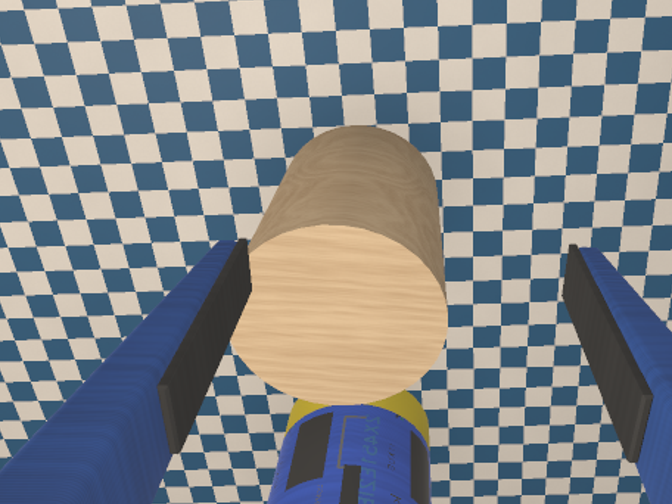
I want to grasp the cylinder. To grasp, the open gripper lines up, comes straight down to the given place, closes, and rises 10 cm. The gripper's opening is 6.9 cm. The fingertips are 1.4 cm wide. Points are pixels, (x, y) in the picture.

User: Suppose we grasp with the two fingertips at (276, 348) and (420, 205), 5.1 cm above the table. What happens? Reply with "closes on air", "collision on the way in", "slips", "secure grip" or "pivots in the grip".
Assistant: secure grip
